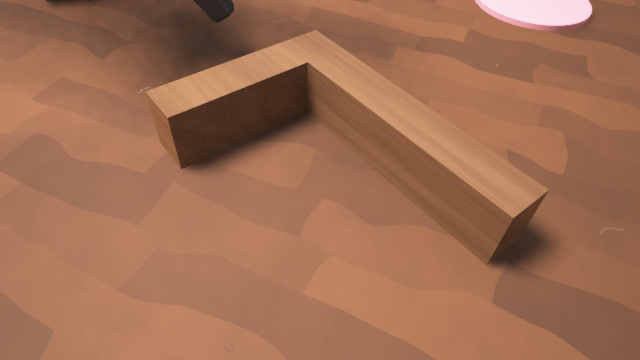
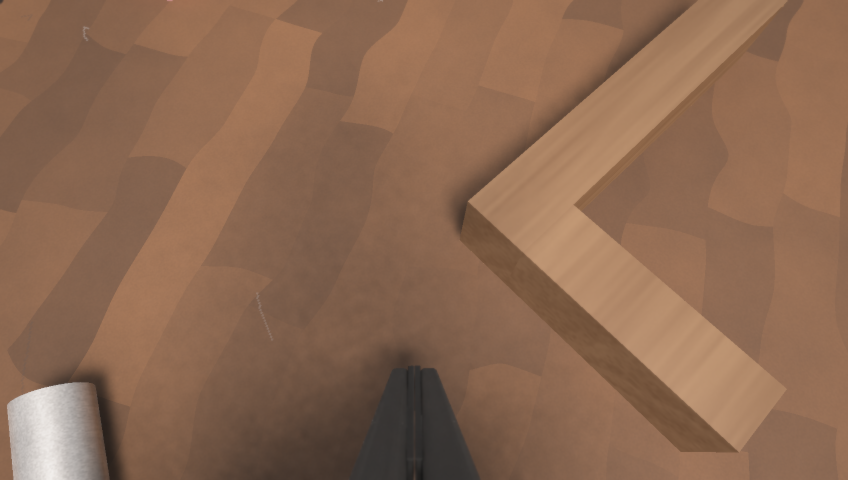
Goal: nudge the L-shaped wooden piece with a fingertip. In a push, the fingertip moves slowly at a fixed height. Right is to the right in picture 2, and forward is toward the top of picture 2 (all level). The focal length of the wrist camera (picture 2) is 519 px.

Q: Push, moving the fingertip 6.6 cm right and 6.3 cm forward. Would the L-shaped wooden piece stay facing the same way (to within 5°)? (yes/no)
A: yes

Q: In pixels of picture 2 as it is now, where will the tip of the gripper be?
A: [623, 182]

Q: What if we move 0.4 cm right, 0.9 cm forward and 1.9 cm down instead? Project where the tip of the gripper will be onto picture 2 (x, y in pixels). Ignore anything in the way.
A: [426, 363]
